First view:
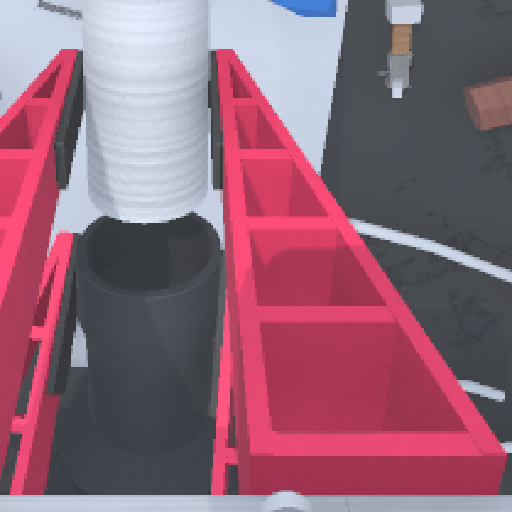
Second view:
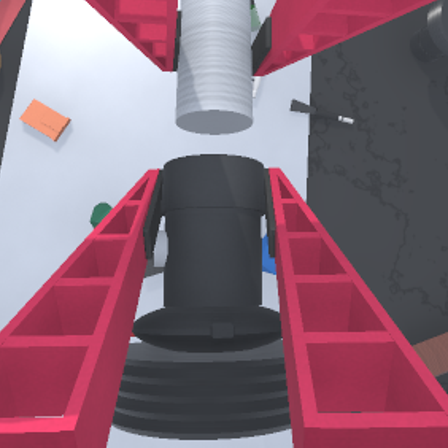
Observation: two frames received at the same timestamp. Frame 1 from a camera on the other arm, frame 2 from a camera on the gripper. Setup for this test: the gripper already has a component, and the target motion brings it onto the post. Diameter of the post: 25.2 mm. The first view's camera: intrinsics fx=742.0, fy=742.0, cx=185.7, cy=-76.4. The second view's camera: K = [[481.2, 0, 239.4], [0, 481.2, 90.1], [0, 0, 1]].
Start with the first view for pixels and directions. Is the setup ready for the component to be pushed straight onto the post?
Yes. It's lined up and straight, so guide it straight on.
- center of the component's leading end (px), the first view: (149, 245)
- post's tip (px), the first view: (148, 186)
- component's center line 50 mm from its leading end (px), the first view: (151, 434)
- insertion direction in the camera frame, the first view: [0.00, -0.97, -0.23]
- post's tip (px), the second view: (214, 123)
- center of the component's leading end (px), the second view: (214, 166)
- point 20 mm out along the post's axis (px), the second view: (213, 184)
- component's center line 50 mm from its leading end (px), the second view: (212, 346)
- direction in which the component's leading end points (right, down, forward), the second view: [-0.01, -0.92, 0.38]
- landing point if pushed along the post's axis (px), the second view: (214, 123)
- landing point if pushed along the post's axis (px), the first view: (148, 186)
